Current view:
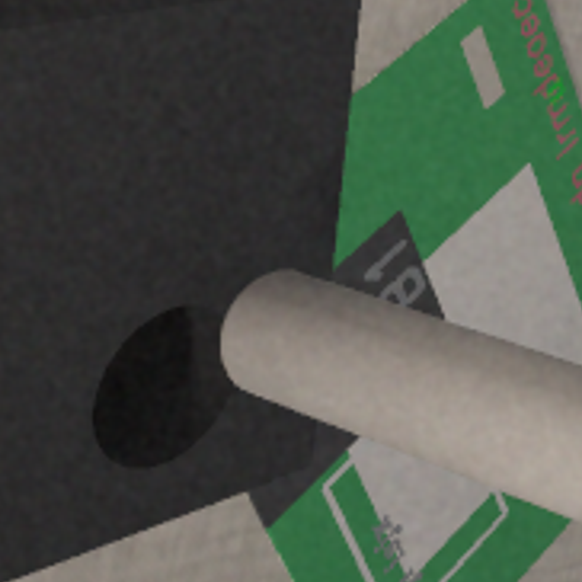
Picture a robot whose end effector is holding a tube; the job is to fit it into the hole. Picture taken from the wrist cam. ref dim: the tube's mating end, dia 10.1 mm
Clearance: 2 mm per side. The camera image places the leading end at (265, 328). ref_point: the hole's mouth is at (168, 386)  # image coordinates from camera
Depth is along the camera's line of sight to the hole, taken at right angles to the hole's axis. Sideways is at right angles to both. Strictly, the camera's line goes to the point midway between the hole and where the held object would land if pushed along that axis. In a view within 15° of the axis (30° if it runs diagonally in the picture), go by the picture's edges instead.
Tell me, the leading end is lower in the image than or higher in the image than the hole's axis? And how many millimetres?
8 mm higher
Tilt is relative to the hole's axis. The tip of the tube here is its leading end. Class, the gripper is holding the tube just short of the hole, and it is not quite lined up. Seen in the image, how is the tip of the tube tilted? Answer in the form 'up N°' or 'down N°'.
down 6°
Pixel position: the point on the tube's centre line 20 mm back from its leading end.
(432, 388)
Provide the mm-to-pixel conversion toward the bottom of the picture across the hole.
13.0
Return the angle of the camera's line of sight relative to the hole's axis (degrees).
43
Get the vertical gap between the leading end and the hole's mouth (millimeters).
7
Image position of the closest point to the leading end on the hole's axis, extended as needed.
(221, 419)
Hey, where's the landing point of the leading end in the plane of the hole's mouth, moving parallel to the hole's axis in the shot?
(211, 297)
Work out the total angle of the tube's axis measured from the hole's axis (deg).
7
